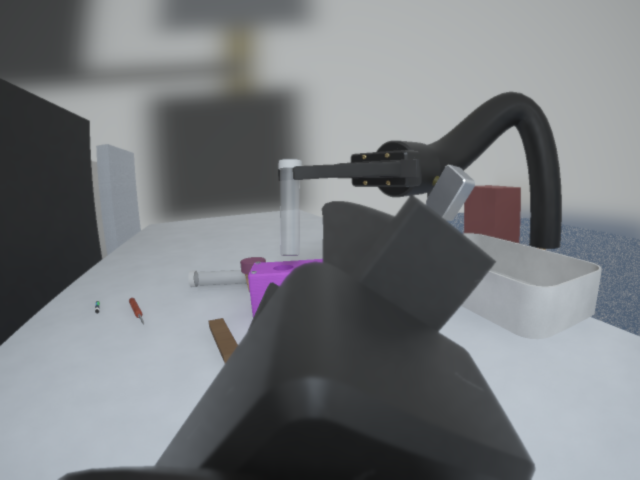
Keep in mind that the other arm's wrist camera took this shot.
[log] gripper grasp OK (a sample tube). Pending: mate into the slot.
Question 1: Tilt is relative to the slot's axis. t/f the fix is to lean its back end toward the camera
true

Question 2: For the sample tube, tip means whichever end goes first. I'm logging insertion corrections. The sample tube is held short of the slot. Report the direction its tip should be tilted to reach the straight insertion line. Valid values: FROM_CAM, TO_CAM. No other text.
FROM_CAM

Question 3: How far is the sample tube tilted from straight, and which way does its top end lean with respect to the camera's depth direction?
7 degrees, top end away from the camera

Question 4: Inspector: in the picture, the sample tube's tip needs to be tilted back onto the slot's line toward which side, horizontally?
Right

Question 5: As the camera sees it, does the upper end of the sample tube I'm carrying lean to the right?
Yes

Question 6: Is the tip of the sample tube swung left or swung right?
It's swung left.

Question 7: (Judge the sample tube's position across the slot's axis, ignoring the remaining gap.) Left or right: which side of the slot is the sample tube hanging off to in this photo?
right

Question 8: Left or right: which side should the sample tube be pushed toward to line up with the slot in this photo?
left
